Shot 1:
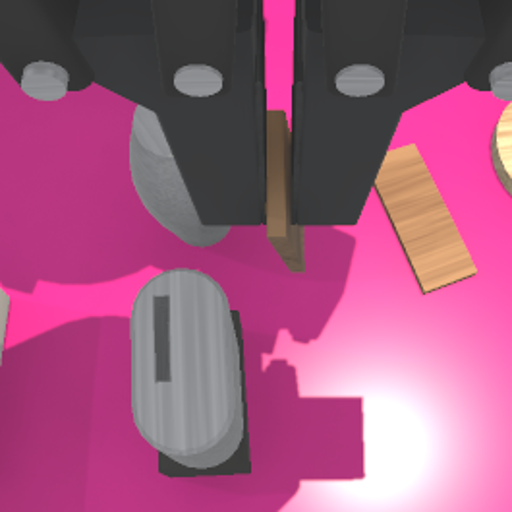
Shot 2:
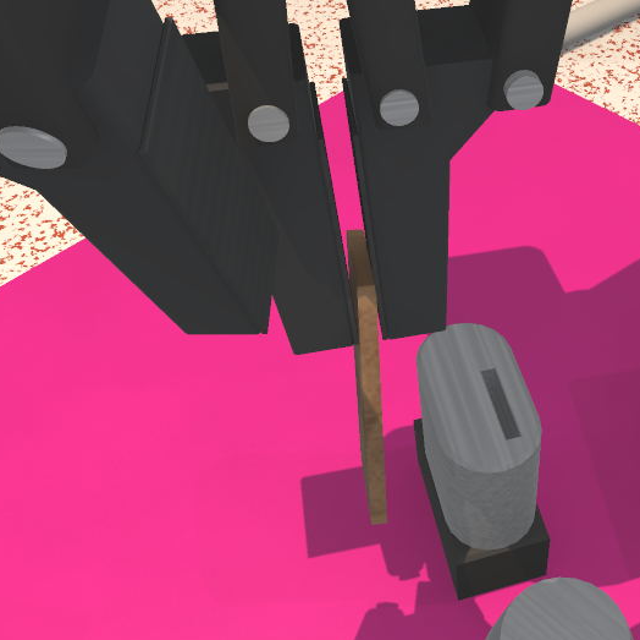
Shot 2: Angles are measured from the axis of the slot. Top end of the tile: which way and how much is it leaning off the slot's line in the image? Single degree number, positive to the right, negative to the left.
3°
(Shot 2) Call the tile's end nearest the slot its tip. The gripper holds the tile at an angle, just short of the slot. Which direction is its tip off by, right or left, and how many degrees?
Left, 3 degrees
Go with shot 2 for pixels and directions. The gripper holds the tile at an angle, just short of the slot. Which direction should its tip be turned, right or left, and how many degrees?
Right, 3 degrees
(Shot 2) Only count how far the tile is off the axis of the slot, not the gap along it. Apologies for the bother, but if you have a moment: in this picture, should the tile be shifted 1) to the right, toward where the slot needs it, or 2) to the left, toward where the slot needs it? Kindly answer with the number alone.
1
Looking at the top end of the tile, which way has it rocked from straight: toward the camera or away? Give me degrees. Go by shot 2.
Away from the camera, 15°
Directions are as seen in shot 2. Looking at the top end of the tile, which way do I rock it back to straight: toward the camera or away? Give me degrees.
Toward the camera, 15°
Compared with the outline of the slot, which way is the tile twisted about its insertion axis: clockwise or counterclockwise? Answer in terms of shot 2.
It's twisted clockwise.
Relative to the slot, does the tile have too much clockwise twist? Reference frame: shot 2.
Yes.
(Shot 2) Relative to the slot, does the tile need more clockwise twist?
No.
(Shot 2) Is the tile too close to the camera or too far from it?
Too close
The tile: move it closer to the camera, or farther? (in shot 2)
Farther
